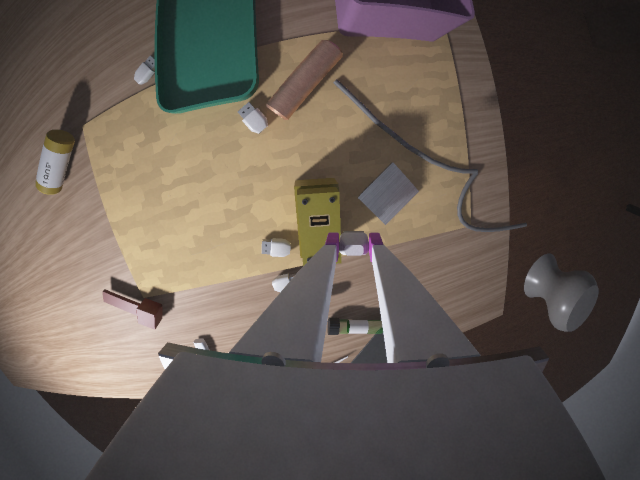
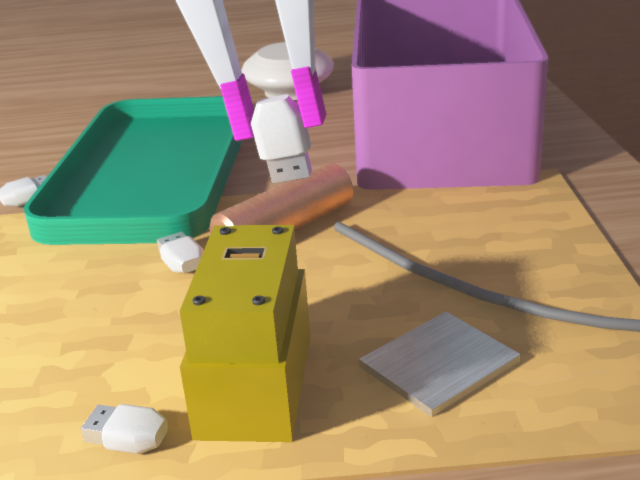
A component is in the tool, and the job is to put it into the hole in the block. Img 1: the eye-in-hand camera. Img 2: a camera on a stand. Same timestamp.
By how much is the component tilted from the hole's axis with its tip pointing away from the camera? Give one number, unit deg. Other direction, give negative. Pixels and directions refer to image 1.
+7
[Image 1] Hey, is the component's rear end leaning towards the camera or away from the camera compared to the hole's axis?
Towards
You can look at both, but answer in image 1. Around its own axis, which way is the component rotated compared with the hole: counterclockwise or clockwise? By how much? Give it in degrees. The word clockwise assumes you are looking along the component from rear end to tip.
Clockwise, 1°
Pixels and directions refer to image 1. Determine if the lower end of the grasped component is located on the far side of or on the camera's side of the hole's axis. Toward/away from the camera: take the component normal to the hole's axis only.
Far side
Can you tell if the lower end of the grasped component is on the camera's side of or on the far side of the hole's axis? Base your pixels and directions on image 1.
Far side
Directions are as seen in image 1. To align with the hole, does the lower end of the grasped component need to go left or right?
Left
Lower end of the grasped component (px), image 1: [353, 235]
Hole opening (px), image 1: [319, 220]
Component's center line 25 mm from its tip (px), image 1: [354, 248]
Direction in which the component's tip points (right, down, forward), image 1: [0.10, -0.31, 0.95]
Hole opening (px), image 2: [244, 253]
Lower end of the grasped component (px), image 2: [292, 177]
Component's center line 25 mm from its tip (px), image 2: [274, 107]
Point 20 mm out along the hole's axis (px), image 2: [238, 204]
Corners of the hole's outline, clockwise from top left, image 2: [227, 248], [264, 248], [261, 258], [223, 258]
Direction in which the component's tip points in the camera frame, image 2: [0.22, 0.89, 0.40]
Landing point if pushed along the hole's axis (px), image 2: [299, 255]
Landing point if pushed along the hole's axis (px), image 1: [346, 221]
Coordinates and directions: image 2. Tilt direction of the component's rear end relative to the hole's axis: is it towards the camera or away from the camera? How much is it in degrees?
Away, 6°
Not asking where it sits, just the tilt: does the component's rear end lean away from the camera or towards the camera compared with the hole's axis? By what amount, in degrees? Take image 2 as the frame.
Away, 6°
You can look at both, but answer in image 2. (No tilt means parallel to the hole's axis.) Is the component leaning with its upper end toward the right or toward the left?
Its upper end is leaning toward the left.
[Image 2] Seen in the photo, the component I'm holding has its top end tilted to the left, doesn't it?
Yes
